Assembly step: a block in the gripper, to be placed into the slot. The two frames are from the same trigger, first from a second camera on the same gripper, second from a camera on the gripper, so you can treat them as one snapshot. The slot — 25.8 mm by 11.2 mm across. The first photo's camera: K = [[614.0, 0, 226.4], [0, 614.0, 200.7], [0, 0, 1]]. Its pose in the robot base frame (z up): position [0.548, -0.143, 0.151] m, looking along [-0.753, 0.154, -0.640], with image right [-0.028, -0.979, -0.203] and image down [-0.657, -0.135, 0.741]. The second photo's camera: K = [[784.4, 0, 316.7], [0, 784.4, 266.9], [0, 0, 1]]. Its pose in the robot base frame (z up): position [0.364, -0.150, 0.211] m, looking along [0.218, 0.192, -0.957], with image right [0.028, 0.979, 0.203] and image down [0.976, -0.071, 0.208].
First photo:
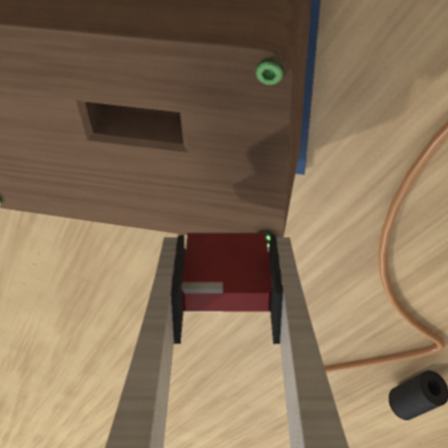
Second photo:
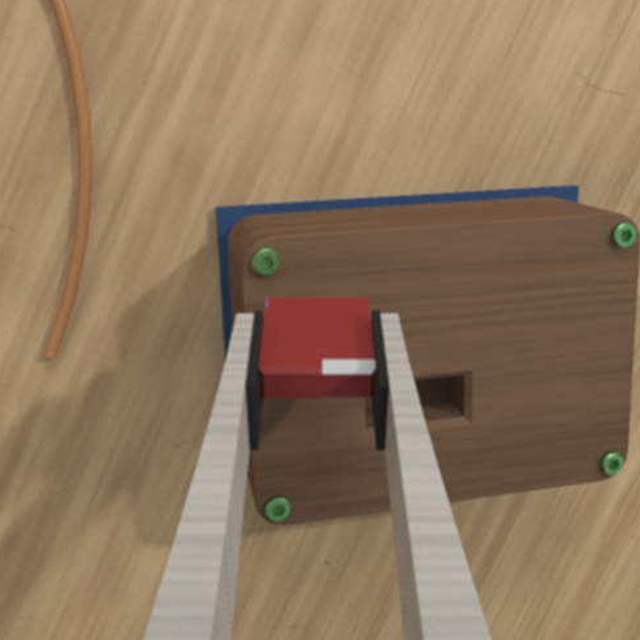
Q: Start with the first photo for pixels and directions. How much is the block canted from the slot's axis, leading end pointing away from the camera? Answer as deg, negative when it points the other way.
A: 21
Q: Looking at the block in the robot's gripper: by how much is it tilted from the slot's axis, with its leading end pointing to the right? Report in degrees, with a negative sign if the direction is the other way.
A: -6
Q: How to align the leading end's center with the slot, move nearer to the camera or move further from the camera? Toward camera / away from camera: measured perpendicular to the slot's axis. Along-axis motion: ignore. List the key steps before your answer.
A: The first photo: leading end at (226, 241), slot at (133, 126)
The second photo: leading end at (317, 309), slot at (417, 403)
Let g be the gap along the axis, d the offset away from the first photo's camera, and s the offset to the right in the first photo
s ≈ 34.1 mm
In the first photo it looks 18.2 mm out along the axis: 0.73 g + 0.68 d - 0.1 s = 18.2
In the second photo it looks -29.3 mm out along the axis: 0.48 g - 0.5 d - 0.72 s = -29.3
Solving: g = 11.0 mm, d = 20.0 mm
Answer: nearer
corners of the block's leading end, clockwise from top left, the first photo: (190, 233), (263, 233), (262, 250), (191, 250)
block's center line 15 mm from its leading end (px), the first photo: (226, 274)
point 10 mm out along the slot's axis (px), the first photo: (121, 153)
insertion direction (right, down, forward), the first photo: [0.20, -0.74, 0.64]
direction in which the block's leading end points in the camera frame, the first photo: [0.00, -0.51, 0.86]
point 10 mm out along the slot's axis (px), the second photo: (431, 419)
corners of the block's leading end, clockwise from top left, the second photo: (270, 298), (364, 298), (363, 319), (271, 319)
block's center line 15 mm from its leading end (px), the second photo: (317, 350)
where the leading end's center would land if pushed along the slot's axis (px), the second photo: (307, 296)
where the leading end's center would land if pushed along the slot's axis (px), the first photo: (234, 212)
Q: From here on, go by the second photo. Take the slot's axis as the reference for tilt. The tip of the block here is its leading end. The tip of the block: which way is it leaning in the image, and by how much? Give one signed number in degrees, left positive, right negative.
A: -11°
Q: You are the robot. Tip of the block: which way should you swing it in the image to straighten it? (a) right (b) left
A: b
